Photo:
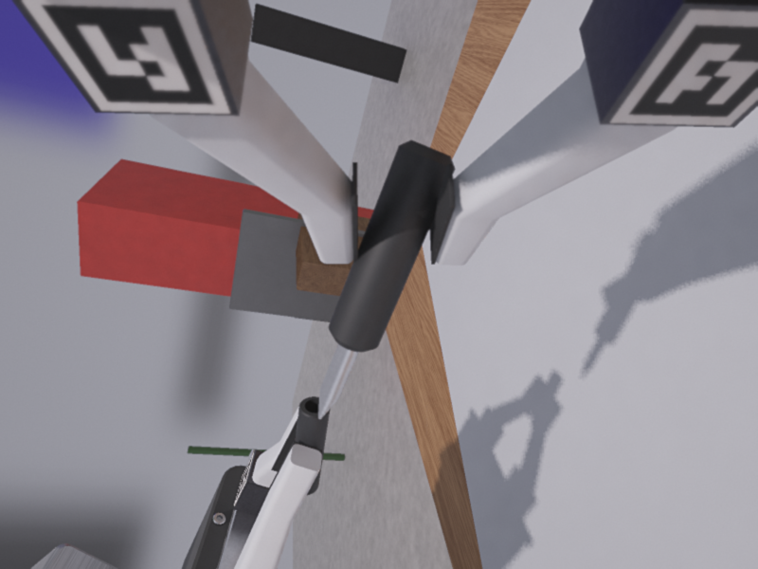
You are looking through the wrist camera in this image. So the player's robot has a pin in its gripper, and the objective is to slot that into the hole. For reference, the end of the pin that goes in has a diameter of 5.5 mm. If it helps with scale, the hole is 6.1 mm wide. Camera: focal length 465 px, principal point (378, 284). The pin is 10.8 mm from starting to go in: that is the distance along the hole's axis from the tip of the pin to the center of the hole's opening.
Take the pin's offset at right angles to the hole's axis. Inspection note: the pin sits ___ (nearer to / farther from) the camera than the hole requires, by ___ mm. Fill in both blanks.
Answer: Nearer to, 16.6 mm
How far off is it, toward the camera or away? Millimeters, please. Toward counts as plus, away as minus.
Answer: +16.6 mm
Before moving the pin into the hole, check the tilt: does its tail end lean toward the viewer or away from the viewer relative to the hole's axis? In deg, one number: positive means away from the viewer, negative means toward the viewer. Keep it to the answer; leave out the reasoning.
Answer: 6.3
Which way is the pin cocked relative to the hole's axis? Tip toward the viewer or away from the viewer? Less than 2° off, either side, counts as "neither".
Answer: toward
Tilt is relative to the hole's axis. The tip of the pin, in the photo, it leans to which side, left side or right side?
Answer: left
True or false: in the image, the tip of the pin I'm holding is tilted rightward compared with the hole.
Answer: False
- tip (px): (319, 418)
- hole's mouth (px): (314, 406)
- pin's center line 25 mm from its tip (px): (353, 335)
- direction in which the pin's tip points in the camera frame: [-0.37, 0.88, 0.31]
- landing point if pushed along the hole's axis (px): (315, 449)
